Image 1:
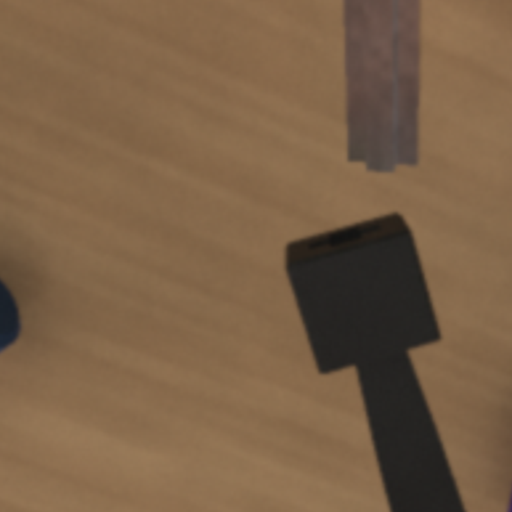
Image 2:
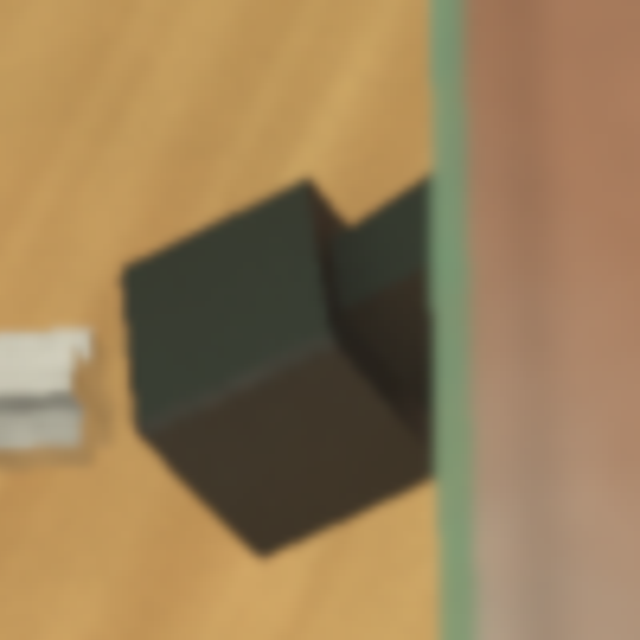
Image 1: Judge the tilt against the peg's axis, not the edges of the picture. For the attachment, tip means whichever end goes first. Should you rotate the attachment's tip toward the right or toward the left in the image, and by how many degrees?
Toward the right, 15°
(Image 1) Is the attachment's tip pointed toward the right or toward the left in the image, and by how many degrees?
Toward the left, 15°
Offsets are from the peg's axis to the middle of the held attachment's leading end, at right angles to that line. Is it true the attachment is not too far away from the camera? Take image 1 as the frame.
Yes
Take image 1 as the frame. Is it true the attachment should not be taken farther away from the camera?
No
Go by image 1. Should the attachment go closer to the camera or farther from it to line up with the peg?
Farther
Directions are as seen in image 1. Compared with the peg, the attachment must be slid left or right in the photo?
Right
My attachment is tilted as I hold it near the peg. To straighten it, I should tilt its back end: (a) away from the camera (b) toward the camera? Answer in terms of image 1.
a
